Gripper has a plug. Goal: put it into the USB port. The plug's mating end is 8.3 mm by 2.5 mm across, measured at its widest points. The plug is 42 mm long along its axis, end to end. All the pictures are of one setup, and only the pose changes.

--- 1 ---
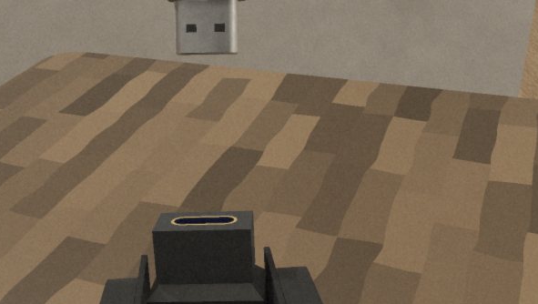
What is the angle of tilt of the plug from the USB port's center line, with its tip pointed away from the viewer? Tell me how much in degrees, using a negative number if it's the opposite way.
-8
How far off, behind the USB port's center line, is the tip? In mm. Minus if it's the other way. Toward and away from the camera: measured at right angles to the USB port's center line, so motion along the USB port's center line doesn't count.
-0.2
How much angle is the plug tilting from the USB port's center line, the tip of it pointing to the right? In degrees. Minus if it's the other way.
-2
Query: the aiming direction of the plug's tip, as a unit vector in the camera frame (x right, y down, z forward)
[0.01, 0.98, 0.19]

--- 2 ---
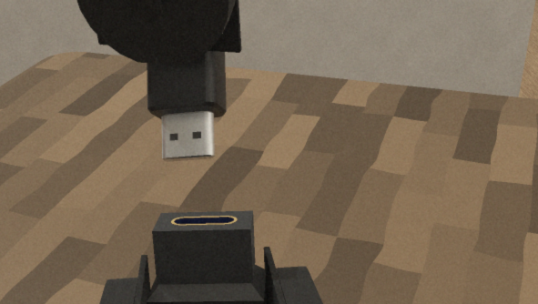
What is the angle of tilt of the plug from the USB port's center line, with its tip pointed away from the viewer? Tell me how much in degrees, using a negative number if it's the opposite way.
-24
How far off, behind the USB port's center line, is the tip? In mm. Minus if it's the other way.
10.9
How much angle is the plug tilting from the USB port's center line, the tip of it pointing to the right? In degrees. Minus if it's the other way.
-3
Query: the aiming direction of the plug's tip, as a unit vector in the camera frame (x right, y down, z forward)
[0.03, 1.00, -0.09]
